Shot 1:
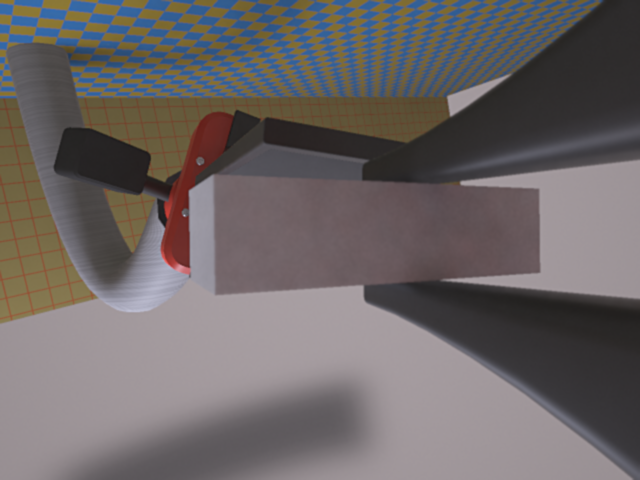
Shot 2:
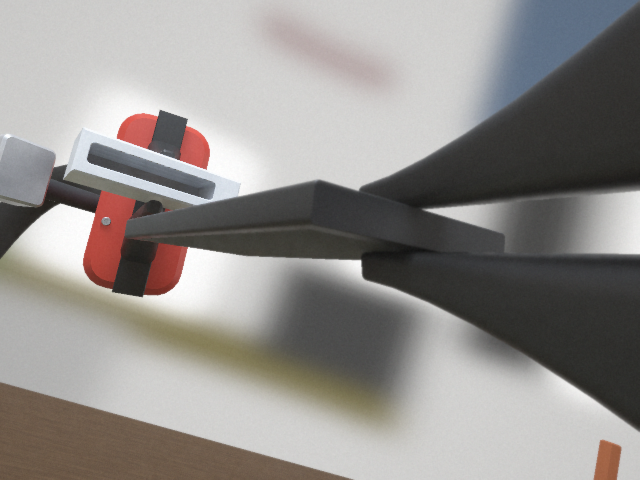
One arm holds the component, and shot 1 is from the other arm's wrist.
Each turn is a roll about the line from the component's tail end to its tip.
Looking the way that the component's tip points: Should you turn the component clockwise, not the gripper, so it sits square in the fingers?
no

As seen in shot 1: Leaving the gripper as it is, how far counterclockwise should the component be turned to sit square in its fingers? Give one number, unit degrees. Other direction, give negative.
-11.3

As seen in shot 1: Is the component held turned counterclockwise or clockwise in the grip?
counterclockwise

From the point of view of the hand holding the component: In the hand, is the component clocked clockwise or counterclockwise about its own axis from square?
clockwise
